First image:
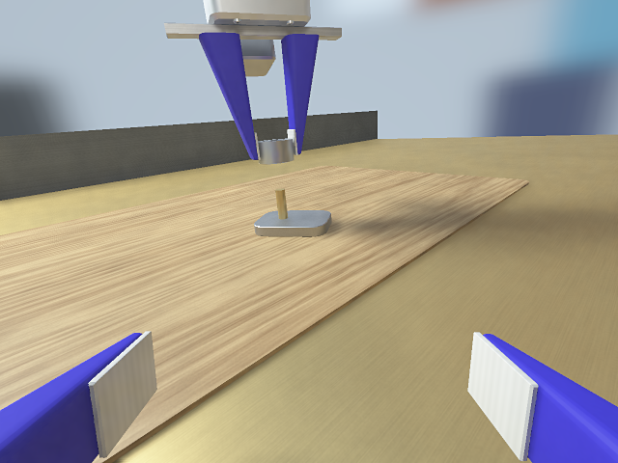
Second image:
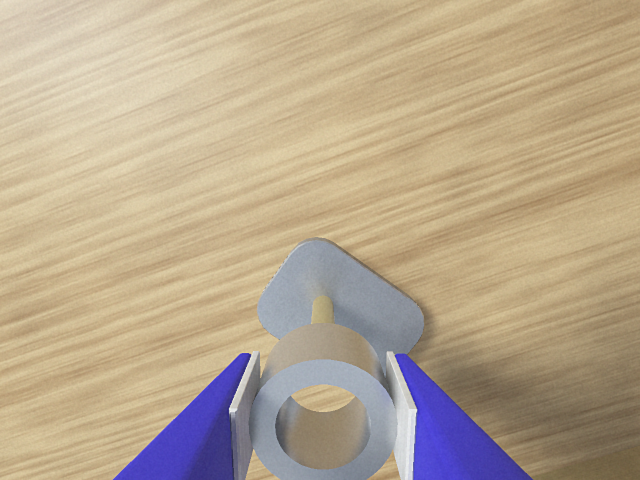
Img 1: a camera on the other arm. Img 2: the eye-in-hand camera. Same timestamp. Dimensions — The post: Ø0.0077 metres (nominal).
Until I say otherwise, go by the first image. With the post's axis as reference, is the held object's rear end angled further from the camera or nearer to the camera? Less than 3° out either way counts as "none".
none
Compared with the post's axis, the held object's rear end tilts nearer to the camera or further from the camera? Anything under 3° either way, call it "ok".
ok
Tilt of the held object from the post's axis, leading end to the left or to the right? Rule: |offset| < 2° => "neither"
neither
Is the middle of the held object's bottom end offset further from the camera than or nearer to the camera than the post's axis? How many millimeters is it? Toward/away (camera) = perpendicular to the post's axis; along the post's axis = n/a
0 mm
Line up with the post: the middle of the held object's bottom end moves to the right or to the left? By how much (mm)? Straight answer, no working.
0 mm
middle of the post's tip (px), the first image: (279, 189)
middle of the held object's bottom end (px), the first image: (276, 161)
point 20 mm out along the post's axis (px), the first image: (276, 164)
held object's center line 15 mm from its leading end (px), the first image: (274, 141)
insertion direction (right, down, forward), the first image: [0.08, 0.93, 0.35]
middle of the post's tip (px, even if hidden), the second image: (323, 334)
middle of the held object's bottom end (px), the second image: (323, 377)
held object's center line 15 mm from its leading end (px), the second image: (323, 425)
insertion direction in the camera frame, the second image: [0.01, -0.17, 0.99]
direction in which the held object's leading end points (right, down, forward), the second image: [0.01, -0.17, 0.99]
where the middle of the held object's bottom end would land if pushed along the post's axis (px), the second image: (323, 334)
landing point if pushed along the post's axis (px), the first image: (279, 189)
